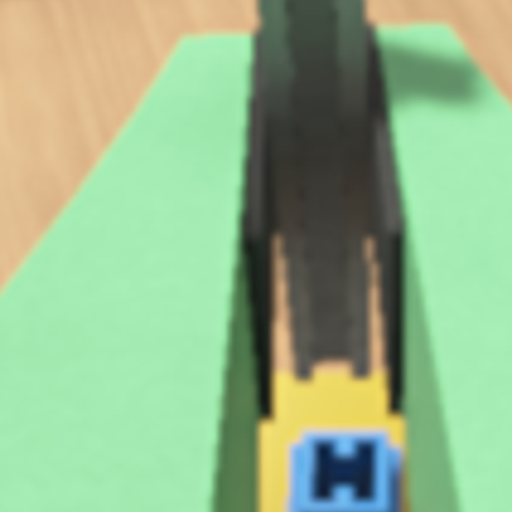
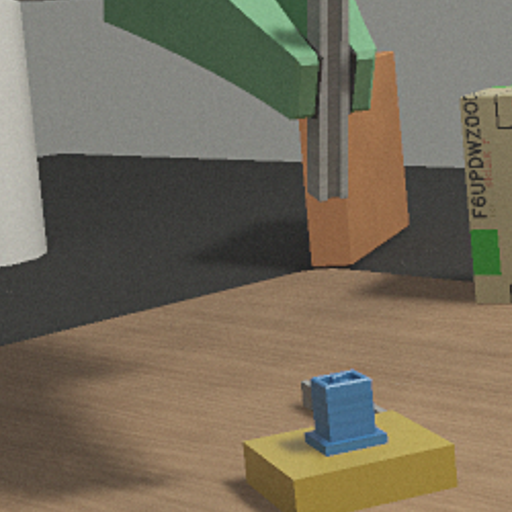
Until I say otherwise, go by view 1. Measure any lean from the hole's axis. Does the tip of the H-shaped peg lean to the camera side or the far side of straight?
It leans to the camera side, by 12°.
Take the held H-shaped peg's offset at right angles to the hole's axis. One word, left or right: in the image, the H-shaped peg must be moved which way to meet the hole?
right
